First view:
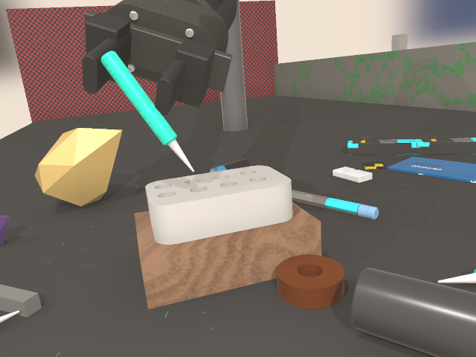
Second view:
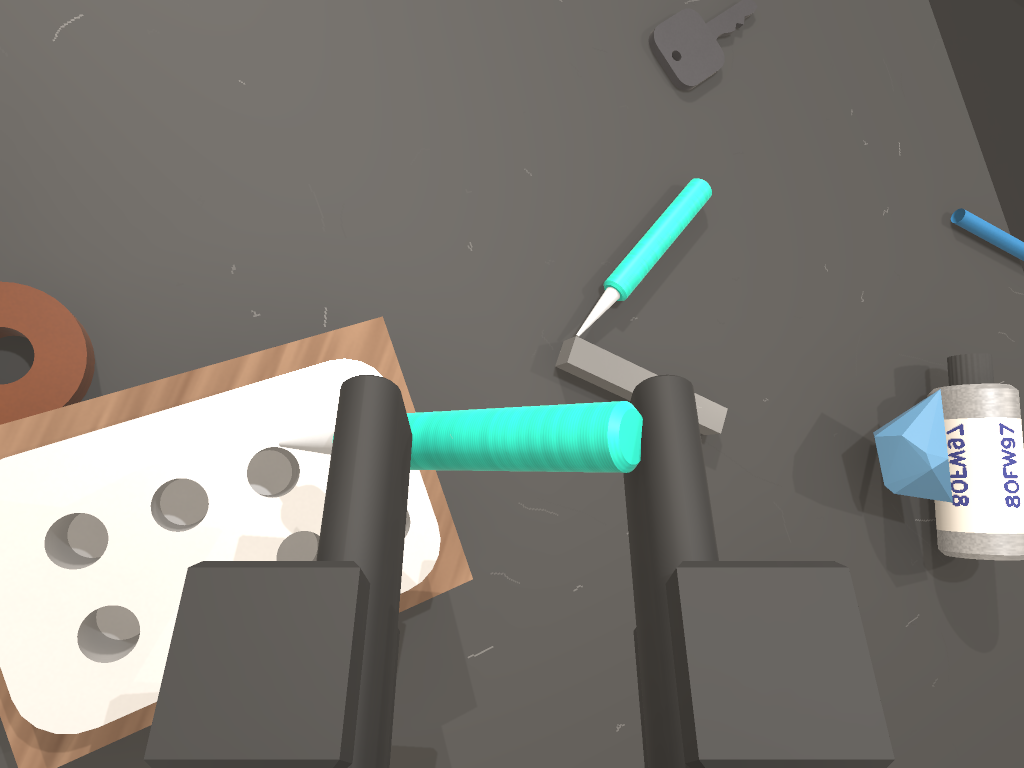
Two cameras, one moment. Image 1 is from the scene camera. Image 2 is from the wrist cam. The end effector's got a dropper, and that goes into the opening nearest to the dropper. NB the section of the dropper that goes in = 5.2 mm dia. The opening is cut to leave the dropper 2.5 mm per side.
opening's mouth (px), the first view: [198, 189]
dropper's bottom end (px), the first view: [193, 171]
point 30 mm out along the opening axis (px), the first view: [192, 137]
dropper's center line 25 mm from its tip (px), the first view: [165, 134]
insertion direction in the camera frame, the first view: [0.08, 0.96, 0.27]
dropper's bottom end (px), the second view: [281, 444]
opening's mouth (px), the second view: [273, 472]
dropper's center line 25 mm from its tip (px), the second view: [369, 442]
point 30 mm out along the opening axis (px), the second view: [284, 471]
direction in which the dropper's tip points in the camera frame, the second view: [-0.78, 0.06, 0.62]
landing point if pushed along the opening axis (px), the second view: [277, 446]
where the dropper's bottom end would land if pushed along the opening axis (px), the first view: [196, 192]
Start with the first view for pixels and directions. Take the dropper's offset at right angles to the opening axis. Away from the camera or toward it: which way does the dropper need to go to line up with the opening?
away
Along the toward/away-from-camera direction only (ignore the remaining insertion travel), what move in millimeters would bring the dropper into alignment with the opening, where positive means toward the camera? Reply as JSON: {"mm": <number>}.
{"mm": -5.0}
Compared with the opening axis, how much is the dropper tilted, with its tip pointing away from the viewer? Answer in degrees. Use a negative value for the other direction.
-7
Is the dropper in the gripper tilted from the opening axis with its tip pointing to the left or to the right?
right
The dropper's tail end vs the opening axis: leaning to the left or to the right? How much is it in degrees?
left, 30°
